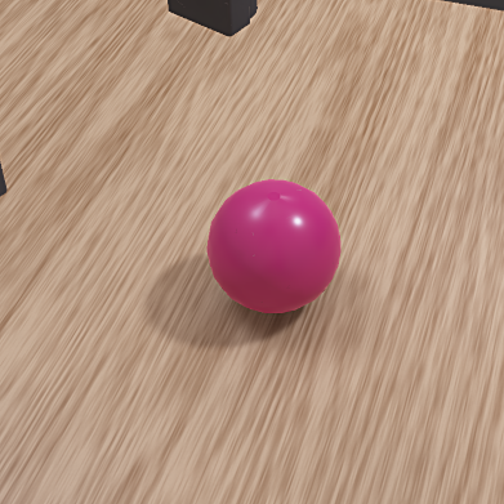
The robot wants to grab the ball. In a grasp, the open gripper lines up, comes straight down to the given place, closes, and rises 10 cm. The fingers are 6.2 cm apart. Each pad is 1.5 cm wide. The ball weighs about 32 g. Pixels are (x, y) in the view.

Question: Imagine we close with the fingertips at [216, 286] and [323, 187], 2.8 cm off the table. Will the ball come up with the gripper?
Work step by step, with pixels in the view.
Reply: Way in: clear.
The fingers overlap it by 1.8 cm from their tips.
Width at the pads: 4.4 cm
Once gripped, the pads press on it about 10° from head-on.
Weight: about 32 g
Center of mass: [274, 246], 0.1 cm horizontally from the middle of where it's gripped
The pads can hold that.
Answer: Yes.
